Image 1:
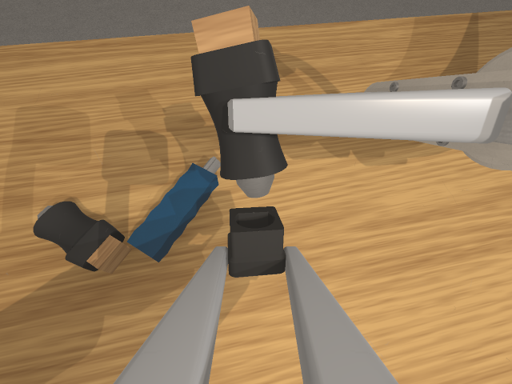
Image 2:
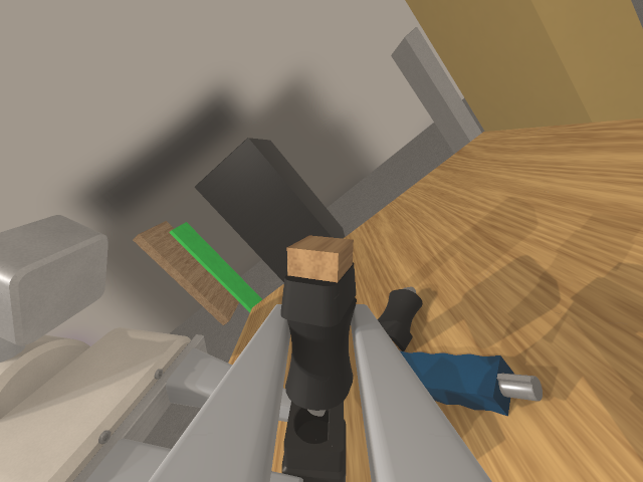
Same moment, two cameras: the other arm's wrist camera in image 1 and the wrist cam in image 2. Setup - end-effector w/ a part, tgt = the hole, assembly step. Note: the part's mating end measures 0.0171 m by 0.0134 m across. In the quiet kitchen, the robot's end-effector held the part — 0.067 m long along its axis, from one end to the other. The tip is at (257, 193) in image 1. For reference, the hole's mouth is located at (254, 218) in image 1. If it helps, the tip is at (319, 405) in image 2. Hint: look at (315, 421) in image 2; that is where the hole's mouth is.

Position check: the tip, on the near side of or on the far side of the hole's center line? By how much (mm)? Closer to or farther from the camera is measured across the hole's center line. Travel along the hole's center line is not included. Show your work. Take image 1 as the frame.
Image 1: tip at (257, 193), hole at (254, 218)
Image 2: tip at (319, 405), hole at (315, 421)
Let g be the gap along the axis, d the offset away from image 1's camera, and s the offset to the right in image 1
s ≈ 1.5 mm
In image 1 it looks 11.4 mm out along the axis: 0.88 g + 0.47 d = 11.4
In image 2 it looks 1.7 mm across the axis (right is positive): 0.98 d - 0.21 s = 1.7
Solving: g = 11.9 mm, d = 2.1 mm
So: far side, 2.1 mm
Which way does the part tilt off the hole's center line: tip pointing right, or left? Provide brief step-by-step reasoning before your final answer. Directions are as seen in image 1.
Tip at (257, 193)
50 mm back along its center line: (236, 72)
If it were straight, that would be at (258, 70)
The difference has a component of 22.0 px left
At about 2.65 px/mm, that's 22.0 / 2.65 = 8.3 mm
Its tail end leans asin(8.3 / 50) = 10° that way, so its tip points right
So: right
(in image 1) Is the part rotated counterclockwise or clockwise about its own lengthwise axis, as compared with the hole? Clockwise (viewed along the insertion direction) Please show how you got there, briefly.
Across its tip, its midline runs from (246, 194) to (269, 192)
Matched to the hole, that would run from (246, 195) to (269, 190)
So it's rolled about 16° clockwise
So: clockwise
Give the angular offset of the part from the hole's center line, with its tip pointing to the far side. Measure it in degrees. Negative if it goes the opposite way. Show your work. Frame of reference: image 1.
If it were straight, the part would be seen about 68° from end-on
It's seen about 67° from end-on
Its tail end leans 68 - 67 = 1° to the near side, so its tip points to the far side
So: 1
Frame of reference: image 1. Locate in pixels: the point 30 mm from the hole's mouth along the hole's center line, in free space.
(254, 154)
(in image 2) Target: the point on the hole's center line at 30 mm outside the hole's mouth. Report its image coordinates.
(315, 367)
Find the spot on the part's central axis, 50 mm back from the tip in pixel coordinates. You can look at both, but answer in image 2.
(321, 288)
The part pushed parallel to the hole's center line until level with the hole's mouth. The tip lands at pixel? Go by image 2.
(319, 425)
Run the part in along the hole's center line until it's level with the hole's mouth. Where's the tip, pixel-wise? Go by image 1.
(257, 216)
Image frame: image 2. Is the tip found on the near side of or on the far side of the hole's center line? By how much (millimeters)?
near side, 1.9 mm
